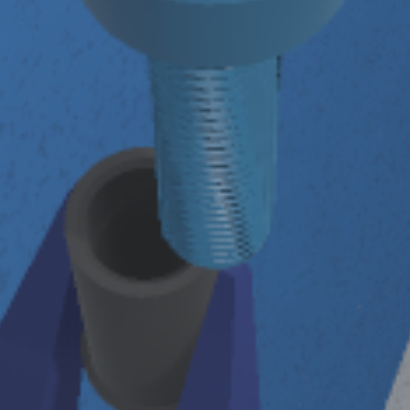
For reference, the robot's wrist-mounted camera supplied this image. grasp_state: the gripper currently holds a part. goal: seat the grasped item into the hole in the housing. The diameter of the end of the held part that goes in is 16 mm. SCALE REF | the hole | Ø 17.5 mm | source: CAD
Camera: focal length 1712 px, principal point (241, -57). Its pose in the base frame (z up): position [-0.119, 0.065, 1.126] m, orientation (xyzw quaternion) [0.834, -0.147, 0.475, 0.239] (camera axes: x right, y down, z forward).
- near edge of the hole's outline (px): (147, 277)
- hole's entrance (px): (144, 220)
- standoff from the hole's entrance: 7.7 mm
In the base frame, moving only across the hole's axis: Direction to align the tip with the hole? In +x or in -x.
-x
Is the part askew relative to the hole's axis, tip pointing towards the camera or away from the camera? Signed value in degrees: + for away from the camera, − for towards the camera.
0
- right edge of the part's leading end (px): (267, 215)
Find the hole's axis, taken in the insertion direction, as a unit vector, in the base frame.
[0.36, -0.90, -0.24]
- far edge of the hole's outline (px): (142, 165)
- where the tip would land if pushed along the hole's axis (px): (216, 239)
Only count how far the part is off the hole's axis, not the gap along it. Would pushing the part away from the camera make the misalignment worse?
No
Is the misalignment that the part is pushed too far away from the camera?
No
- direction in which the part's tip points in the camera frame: [-0.01, 0.52, 0.85]
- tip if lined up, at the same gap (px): (142, 199)
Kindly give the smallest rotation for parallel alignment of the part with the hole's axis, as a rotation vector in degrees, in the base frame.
[0, 0, 0]
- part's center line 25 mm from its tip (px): (215, 143)
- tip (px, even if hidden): (216, 218)
